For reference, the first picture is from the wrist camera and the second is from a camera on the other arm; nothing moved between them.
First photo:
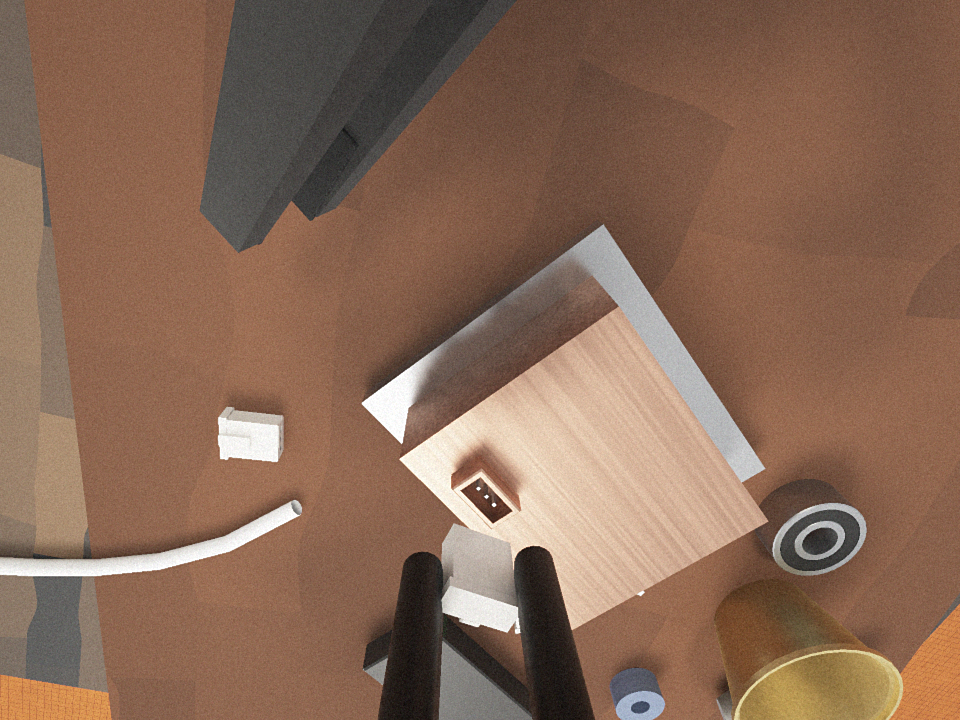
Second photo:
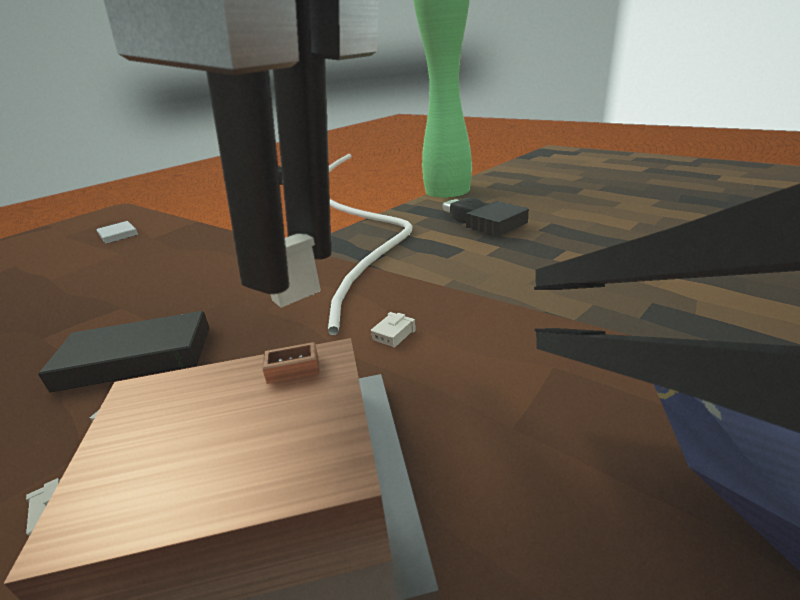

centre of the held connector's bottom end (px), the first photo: (476, 542)
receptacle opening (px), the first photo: (486, 501)
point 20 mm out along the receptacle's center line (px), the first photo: (491, 566)
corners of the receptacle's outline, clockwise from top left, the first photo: (459, 490), (480, 476), (513, 511), (492, 524)
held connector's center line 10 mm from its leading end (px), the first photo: (478, 582)
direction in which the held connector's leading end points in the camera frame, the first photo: [-0.04, -0.41, 0.91]
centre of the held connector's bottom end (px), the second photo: (296, 296)
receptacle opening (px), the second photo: (289, 354)
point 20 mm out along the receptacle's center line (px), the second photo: (273, 295)
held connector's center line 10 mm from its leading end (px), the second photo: (289, 263)
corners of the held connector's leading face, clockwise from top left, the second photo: (272, 301), (311, 285), (321, 291), (281, 308)
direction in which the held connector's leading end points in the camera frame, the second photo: [0.09, 0.86, 0.50]
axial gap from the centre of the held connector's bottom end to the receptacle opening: 1.88 cm
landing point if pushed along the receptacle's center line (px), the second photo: (309, 352)
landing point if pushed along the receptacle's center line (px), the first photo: (473, 482)

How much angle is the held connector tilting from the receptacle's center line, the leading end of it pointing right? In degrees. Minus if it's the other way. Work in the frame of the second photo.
0.2

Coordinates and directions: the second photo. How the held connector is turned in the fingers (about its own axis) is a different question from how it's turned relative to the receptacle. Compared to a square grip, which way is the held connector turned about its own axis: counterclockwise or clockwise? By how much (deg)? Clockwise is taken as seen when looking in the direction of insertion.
clockwise, 27.6°

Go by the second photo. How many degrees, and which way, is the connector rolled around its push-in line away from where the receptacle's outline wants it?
26.8° counterclockwise.

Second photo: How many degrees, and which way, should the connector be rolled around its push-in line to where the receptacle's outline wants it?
26.8° clockwise.
